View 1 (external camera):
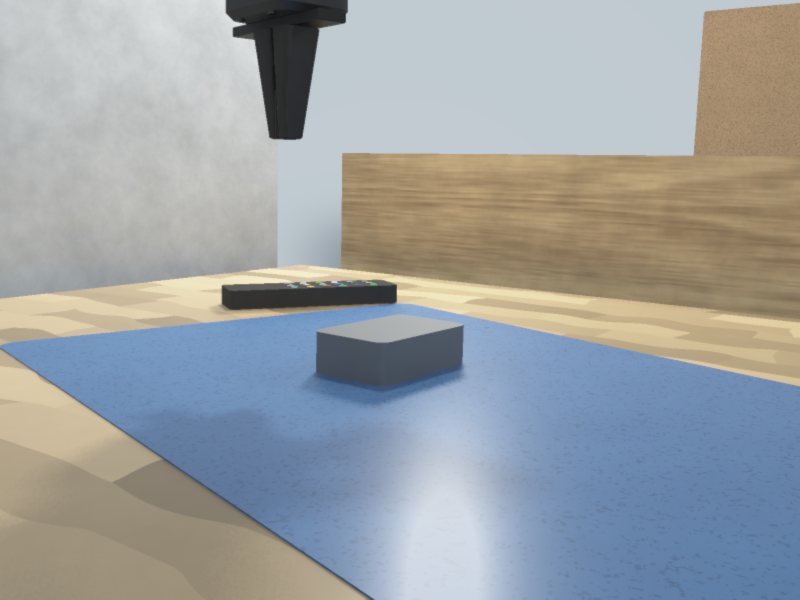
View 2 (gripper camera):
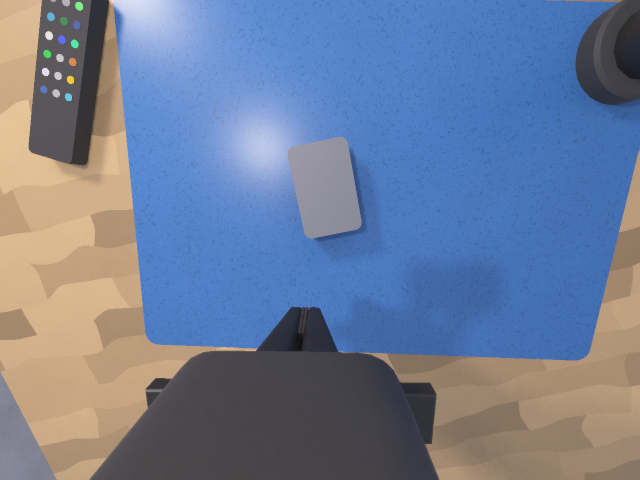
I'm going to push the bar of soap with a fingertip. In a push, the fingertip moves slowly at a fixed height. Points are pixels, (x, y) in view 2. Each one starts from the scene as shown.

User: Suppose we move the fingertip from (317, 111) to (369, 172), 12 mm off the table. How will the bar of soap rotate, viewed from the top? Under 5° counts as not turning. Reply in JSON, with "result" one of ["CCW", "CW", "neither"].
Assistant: {"result": "CW"}

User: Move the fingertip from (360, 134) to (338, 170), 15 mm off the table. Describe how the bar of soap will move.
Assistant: It slides, and turns counterclockwise by about 15° (seen from above).

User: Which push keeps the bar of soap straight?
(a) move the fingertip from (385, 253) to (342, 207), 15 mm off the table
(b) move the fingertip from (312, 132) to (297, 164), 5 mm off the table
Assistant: (a)
